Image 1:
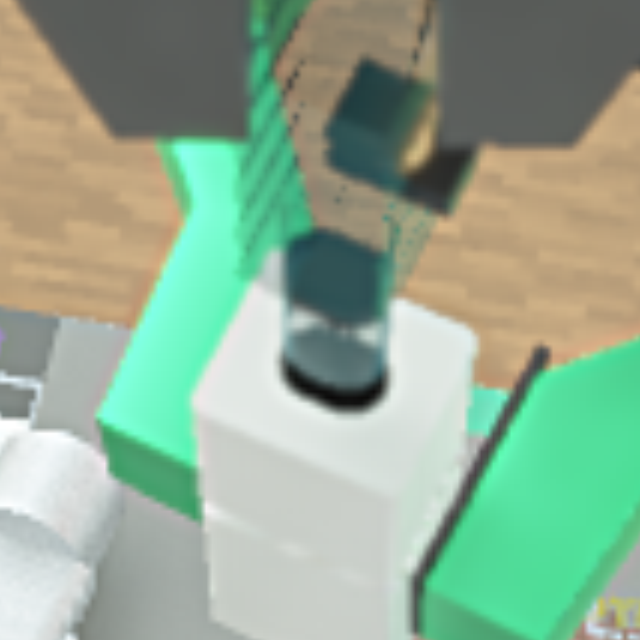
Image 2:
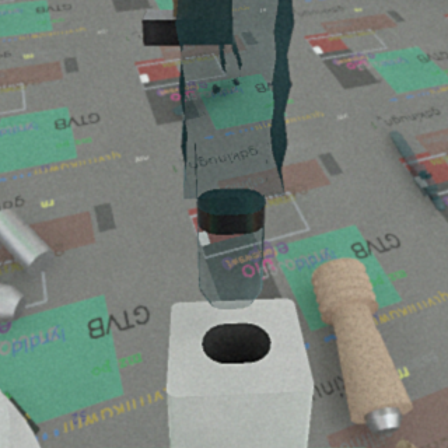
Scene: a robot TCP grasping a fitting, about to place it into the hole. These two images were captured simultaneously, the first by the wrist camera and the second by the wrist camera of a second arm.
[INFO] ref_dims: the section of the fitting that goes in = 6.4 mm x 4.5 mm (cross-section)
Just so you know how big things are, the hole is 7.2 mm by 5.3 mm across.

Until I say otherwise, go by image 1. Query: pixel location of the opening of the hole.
[334, 370]
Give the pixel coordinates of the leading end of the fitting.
[335, 356]
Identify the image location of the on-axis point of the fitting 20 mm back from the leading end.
[339, 200]
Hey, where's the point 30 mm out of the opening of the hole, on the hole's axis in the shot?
[338, 132]
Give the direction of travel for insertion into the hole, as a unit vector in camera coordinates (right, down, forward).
[0.03, 0.47, 0.88]
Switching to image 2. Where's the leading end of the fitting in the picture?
[230, 297]
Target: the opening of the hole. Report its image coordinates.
[236, 342]
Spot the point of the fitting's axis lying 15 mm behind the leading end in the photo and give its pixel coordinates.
[231, 167]
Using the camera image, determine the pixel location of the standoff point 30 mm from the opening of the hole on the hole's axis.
[241, 64]
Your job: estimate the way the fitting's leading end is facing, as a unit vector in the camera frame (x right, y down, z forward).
[0.00, 0.91, 0.41]
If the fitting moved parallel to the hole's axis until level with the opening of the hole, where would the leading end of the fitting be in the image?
[230, 333]
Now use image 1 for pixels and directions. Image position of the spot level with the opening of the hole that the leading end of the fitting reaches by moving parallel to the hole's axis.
[334, 390]
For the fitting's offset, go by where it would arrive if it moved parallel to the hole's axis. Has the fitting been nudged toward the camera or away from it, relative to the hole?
Toward it
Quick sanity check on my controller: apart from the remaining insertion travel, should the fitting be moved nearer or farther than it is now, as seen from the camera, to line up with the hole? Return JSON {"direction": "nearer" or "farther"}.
{"direction": "farther"}
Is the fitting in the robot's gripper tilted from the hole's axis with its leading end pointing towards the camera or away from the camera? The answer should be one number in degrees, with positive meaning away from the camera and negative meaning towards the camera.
0
